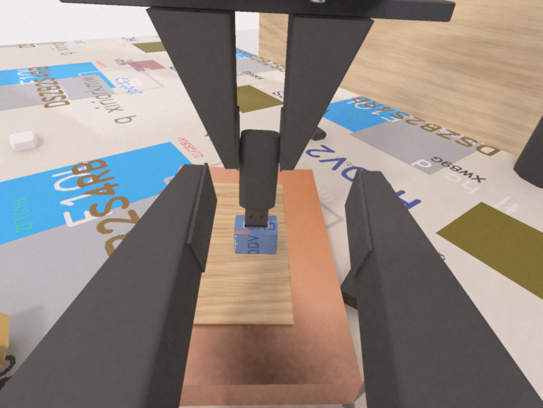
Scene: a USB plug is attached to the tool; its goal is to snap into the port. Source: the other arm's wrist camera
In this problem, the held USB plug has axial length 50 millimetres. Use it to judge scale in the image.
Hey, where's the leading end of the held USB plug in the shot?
[256, 222]
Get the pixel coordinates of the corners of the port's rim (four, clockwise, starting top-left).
[244, 221], [267, 221], [267, 227], [244, 227]
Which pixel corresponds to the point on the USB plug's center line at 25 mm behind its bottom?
[258, 182]
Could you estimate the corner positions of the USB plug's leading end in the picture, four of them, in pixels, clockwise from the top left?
[244, 220], [267, 220], [267, 225], [244, 225]
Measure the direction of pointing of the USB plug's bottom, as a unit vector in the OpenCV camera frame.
[-0.08, 0.82, 0.57]
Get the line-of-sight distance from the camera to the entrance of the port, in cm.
16.9 cm
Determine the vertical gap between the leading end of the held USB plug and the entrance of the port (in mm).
1.8
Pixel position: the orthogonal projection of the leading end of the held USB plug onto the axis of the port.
[256, 221]
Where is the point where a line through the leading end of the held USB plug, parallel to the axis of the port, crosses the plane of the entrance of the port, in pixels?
[256, 225]
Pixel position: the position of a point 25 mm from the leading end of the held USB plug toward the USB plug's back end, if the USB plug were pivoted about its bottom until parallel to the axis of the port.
[256, 183]
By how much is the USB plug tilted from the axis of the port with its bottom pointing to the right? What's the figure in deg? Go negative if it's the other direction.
-2
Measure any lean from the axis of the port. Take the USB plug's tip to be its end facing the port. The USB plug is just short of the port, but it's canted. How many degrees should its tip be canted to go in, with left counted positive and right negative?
-2°
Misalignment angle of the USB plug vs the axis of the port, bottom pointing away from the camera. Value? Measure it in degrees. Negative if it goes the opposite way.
-3
